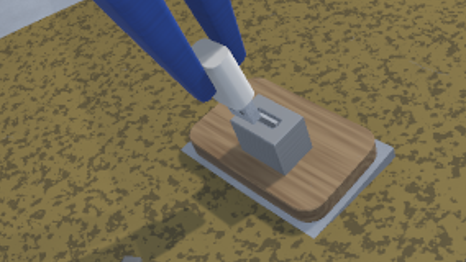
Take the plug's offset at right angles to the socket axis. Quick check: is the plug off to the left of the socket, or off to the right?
It's off to the left.
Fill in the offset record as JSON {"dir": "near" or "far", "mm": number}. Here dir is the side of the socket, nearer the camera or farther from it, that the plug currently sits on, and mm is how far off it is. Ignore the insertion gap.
{"dir": "near", "mm": 2}
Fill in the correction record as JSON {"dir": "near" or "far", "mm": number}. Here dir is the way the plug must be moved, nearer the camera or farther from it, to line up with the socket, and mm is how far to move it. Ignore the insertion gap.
{"dir": "far", "mm": 2}
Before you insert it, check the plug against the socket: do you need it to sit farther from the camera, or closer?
Farther
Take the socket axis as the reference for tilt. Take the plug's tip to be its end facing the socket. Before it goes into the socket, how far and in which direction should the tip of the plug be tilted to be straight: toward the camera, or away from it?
4° toward the camera
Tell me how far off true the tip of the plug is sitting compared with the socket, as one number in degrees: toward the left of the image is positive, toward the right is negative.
-7°
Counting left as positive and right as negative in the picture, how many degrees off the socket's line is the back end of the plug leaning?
7°
